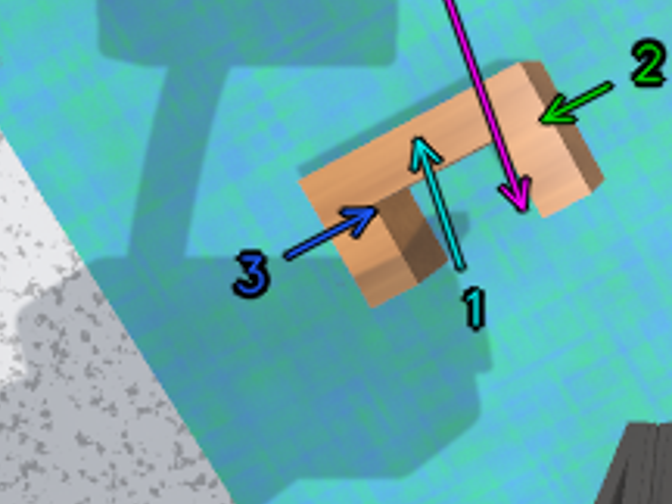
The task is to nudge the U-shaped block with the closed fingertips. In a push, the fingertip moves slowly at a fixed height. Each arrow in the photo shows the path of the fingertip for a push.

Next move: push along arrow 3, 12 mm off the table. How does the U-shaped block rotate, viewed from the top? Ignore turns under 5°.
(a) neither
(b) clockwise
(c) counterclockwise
a

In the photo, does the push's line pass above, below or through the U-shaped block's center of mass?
Through it

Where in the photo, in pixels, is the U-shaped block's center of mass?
(452, 167)

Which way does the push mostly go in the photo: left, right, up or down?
right

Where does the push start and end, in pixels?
From (288, 255) to (371, 211)
